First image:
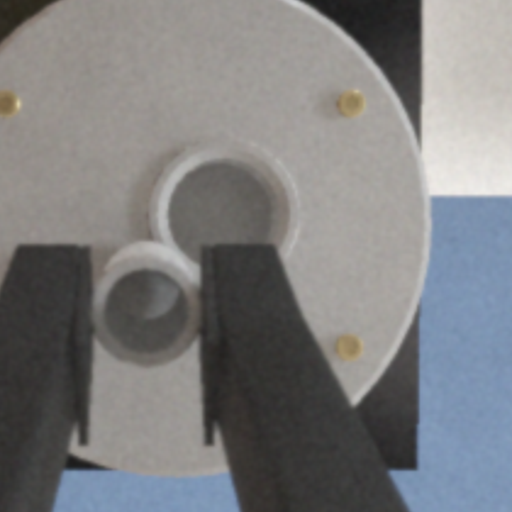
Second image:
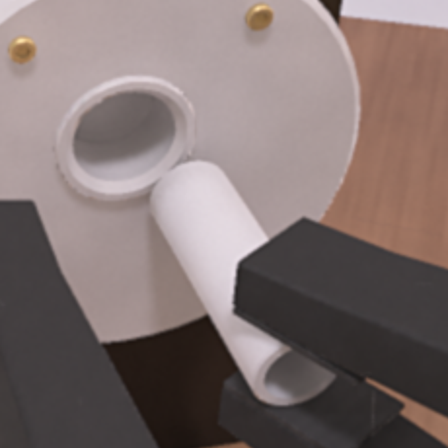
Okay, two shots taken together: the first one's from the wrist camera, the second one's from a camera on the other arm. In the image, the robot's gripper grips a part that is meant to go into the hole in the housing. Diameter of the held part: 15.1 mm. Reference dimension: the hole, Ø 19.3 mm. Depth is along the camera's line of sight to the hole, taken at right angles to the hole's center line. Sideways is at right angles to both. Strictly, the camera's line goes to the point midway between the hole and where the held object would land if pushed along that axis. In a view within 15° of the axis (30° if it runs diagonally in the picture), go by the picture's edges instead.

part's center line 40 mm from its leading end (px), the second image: (274, 333)
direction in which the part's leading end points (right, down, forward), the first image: [0.00, -0.09, 1.00]
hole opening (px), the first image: (223, 214)
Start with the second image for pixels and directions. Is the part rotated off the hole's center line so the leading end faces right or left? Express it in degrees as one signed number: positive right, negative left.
-2
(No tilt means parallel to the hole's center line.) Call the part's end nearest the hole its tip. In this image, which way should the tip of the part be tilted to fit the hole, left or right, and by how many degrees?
Right, 2 degrees
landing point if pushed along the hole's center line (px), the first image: (146, 285)
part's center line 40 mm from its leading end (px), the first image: (146, 305)
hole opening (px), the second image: (126, 142)
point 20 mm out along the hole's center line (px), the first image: (231, 211)
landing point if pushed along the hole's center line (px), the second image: (187, 192)
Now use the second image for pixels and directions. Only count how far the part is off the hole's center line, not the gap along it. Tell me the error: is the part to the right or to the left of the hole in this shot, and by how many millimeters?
To the right, 5.5 millimeters
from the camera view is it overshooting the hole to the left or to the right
to the right
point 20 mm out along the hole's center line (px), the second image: (159, 207)
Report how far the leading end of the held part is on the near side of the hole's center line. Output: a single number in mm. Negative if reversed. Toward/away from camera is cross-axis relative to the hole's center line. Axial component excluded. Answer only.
-17.1
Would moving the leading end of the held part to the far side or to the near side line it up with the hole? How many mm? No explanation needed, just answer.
near side, 17.1 mm
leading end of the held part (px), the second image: (188, 194)
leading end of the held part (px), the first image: (146, 285)
